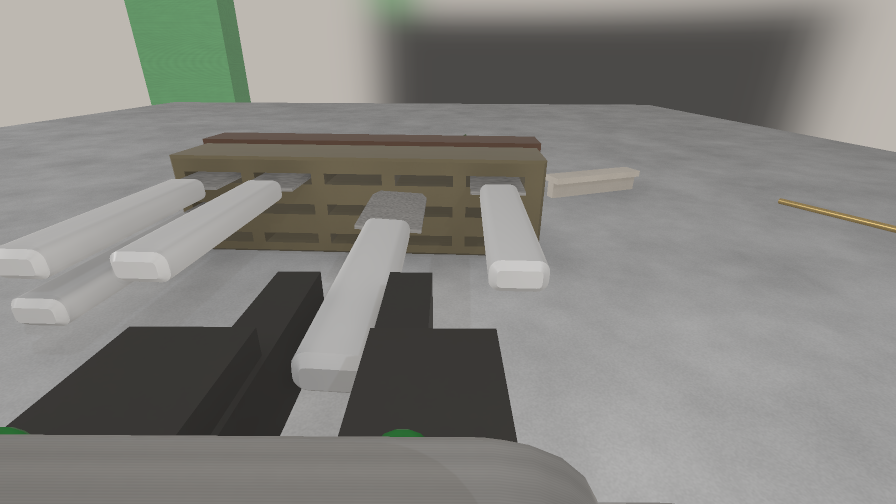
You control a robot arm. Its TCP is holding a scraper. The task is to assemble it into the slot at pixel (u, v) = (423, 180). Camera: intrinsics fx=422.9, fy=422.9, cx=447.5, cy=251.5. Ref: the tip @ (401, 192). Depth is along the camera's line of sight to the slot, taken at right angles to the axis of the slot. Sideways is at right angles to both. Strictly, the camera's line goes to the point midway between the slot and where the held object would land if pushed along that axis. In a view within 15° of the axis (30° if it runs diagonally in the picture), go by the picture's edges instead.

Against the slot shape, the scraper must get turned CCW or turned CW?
CCW
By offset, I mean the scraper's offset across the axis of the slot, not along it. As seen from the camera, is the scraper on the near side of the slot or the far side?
far
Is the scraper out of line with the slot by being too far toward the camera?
No
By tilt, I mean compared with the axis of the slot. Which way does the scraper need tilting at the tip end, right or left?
Right
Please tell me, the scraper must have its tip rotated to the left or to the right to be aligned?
To the right.
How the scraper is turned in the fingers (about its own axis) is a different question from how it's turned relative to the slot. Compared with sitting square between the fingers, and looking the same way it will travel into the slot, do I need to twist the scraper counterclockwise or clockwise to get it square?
counterclockwise
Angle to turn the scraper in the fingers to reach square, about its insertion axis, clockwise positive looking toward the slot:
-3.8°
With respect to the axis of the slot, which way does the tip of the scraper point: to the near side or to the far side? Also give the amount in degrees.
Far side, 1.3°
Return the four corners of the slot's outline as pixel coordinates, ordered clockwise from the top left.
(394, 174), (452, 175), (452, 186), (395, 185)
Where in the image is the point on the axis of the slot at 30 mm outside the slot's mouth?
(416, 199)
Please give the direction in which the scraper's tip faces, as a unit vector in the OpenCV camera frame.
[0.00, -0.40, 0.92]
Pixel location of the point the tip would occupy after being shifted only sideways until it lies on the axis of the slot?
(422, 185)
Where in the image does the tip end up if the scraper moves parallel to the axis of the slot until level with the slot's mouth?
(403, 188)
